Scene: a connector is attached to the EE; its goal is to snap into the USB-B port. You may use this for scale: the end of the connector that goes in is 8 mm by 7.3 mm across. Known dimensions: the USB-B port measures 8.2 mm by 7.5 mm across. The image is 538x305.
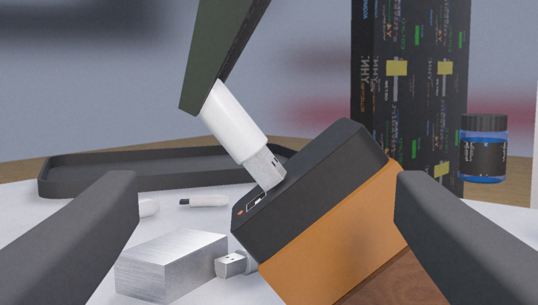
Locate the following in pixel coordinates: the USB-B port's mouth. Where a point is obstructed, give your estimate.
(256, 200)

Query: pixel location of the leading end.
(277, 181)

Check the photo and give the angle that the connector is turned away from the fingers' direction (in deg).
63

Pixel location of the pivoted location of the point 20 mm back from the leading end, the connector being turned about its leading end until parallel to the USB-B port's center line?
(236, 133)

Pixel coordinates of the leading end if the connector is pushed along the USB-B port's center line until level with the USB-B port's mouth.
(279, 184)

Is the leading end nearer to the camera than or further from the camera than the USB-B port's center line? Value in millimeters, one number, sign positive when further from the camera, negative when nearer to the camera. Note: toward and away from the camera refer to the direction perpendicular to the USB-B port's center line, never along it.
-3.9

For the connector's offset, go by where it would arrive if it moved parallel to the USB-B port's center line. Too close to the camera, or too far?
Too close.

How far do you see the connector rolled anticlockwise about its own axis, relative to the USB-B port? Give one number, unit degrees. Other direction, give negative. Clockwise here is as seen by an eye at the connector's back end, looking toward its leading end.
-19

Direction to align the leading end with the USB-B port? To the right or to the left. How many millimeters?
9.0 mm left

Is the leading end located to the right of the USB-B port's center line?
yes
